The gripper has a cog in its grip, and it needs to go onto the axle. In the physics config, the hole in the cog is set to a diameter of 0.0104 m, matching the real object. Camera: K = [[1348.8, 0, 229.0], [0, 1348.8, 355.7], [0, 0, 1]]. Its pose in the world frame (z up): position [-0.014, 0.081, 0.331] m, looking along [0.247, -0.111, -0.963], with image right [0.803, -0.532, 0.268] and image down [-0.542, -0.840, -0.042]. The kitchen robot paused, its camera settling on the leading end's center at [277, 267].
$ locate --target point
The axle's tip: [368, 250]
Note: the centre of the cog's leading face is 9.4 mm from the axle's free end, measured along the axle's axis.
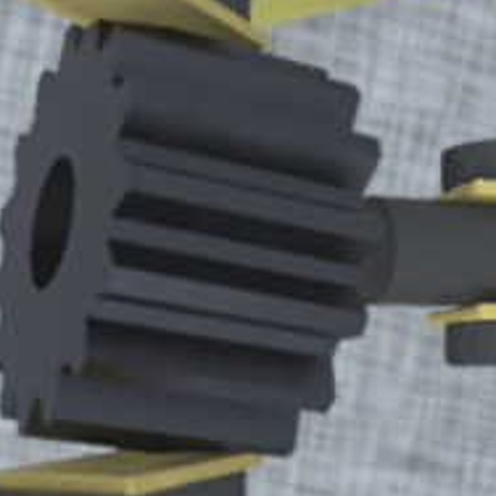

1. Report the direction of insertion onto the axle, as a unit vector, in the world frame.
[0.83, -0.53, -0.14]

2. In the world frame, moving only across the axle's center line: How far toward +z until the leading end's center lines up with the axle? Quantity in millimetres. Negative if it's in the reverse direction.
-2

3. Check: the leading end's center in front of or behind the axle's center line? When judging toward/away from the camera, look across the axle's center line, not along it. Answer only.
in front

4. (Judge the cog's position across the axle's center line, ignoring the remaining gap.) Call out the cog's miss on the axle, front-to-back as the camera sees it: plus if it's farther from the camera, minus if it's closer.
-2 mm

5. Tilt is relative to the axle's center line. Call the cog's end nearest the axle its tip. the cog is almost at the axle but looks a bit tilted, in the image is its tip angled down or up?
its tip is angled down.

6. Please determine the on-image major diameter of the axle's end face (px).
111 px

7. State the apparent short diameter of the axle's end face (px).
54 px

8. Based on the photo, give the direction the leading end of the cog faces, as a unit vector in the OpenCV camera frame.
[0.90, 0.15, 0.41]

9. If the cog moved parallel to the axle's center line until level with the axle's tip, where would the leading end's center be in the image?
[379, 271]

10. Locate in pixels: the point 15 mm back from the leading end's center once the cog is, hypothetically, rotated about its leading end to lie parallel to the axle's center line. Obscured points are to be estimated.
[101, 262]
